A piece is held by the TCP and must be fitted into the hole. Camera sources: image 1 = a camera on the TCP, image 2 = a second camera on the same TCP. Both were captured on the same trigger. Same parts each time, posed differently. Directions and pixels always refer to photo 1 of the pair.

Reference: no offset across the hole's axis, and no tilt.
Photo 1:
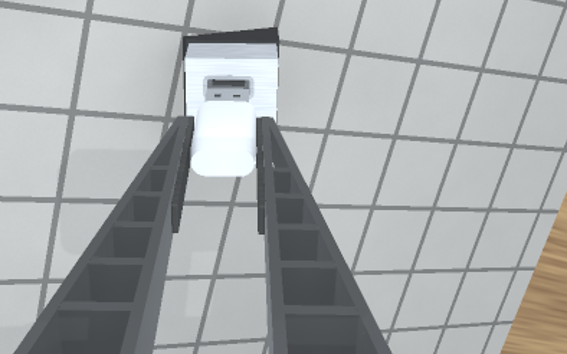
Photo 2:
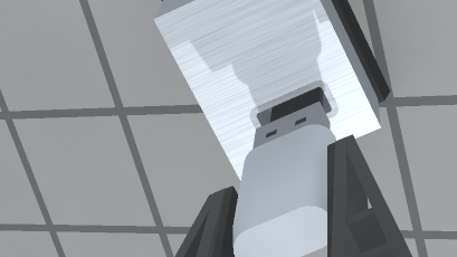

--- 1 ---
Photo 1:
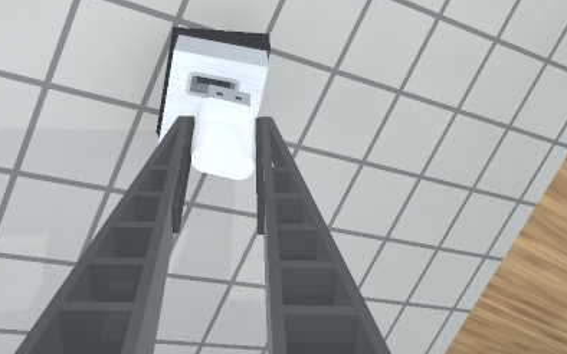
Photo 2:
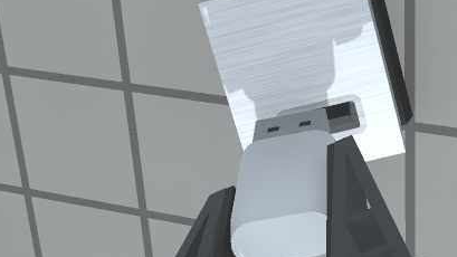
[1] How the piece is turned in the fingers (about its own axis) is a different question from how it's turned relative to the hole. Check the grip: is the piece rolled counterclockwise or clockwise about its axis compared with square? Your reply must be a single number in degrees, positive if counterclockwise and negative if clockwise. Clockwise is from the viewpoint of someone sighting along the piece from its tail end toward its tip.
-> -14

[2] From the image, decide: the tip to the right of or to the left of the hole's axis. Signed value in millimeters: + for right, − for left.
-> 5

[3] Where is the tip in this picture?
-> [227, 95]

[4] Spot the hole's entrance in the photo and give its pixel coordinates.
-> [212, 87]

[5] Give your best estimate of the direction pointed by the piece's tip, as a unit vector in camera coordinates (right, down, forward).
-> [0.02, -0.38, 0.93]

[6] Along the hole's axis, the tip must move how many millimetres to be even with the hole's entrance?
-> 1 mm
